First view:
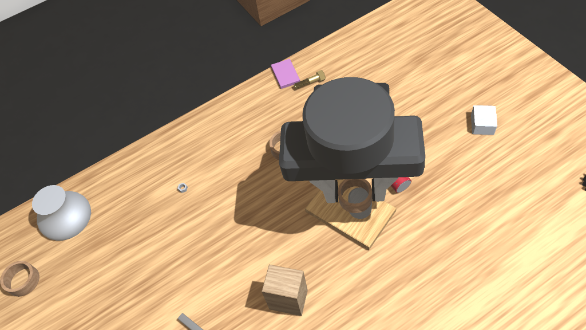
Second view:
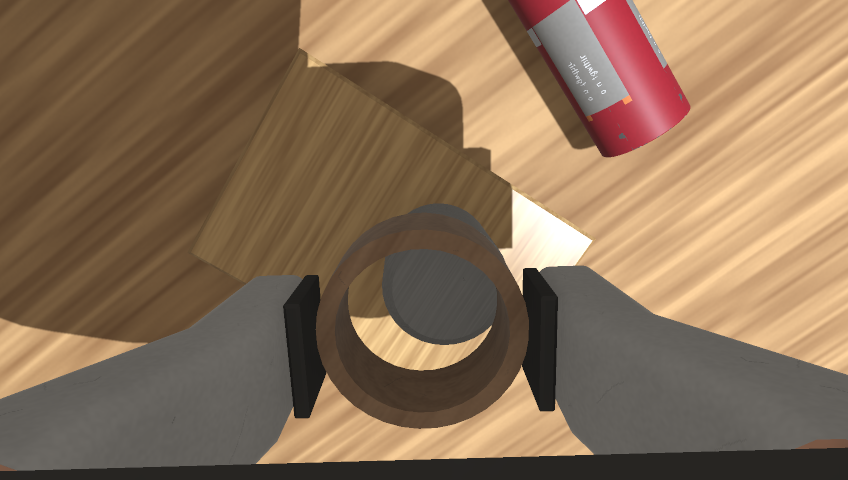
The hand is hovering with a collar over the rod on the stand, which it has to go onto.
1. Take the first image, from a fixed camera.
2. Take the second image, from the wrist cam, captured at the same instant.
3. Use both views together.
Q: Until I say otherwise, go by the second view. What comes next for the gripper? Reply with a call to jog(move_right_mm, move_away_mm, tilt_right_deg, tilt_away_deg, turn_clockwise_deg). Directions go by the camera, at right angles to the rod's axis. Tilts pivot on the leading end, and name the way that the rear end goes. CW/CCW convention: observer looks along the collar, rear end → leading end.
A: jog(5.0, -1.4, 2, 0, 0)
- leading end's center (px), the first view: (355, 198)
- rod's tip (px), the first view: (360, 196)
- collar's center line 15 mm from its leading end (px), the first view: (354, 191)
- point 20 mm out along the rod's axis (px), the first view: (360, 187)
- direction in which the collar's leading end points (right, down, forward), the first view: [0.13, 0.54, 0.83]
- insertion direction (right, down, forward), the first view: [0.09, 0.54, 0.84]
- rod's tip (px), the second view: (446, 289)
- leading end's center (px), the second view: (422, 301)
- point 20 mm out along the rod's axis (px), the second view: (457, 329)
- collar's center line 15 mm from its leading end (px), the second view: (422, 333)
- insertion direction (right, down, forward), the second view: [-0.03, -0.23, 0.97]
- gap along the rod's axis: 0.8 mm
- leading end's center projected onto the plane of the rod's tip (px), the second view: (422, 300)
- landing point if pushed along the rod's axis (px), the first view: (355, 198)
